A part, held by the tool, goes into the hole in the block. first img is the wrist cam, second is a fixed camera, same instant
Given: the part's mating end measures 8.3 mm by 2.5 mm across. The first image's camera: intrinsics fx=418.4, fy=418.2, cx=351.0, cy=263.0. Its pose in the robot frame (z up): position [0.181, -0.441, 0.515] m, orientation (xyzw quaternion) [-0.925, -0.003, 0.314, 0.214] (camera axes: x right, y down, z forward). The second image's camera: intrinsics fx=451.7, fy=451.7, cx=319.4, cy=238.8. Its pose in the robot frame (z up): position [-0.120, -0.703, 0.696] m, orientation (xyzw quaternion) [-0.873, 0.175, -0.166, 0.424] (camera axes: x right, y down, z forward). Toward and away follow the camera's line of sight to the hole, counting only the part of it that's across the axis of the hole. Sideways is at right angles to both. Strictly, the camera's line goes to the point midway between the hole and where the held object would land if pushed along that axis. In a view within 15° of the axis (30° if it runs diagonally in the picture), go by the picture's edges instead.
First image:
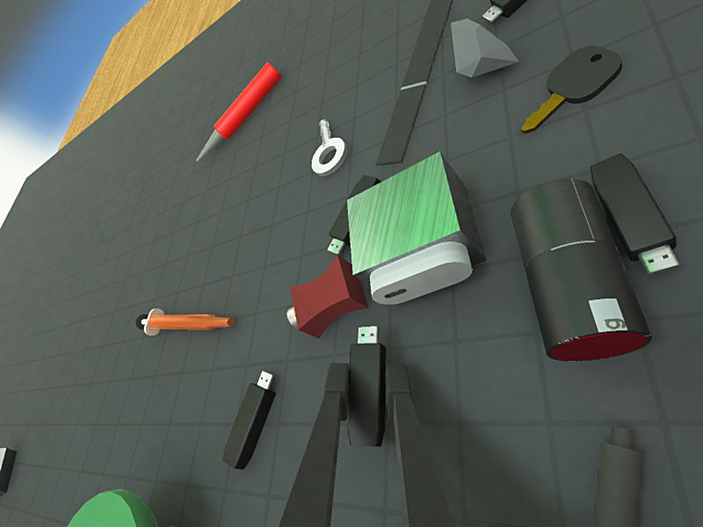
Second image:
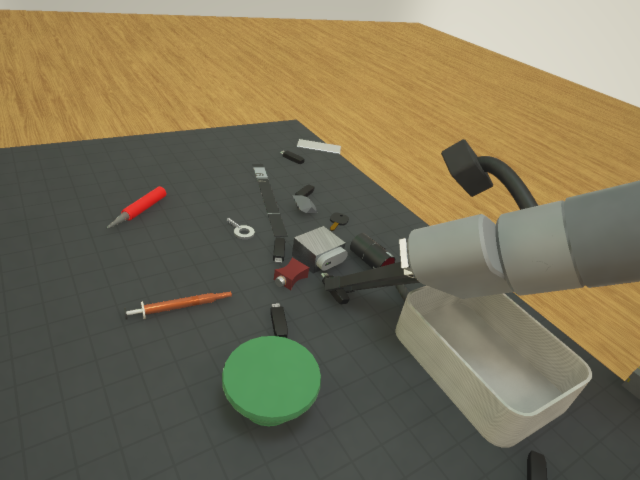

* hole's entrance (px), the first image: (395, 293)
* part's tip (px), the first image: (368, 327)
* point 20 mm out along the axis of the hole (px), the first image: (402, 343)
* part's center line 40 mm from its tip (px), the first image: (365, 438)
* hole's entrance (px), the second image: (328, 263)
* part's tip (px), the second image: (323, 273)
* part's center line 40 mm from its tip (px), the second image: (343, 300)
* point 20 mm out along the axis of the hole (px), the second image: (340, 273)
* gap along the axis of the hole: 9.2 mm
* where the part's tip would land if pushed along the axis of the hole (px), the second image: (318, 268)
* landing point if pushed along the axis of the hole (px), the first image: (366, 305)
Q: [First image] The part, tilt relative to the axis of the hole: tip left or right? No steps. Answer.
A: right
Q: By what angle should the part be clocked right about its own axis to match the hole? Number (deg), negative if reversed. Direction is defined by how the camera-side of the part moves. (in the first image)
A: -16
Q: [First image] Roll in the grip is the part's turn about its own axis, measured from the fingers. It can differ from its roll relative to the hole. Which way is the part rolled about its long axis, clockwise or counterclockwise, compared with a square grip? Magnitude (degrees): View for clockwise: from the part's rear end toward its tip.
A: counterclockwise, 18°
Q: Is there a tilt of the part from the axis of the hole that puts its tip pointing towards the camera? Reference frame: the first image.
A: yes
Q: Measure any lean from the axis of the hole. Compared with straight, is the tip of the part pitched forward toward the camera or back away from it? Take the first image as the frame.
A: The tip is pitched forward toward the camera.
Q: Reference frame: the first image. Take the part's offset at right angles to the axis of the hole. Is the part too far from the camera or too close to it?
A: Too far from the camera, by 7.9 mm.
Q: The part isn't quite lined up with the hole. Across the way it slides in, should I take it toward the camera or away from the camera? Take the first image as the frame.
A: toward
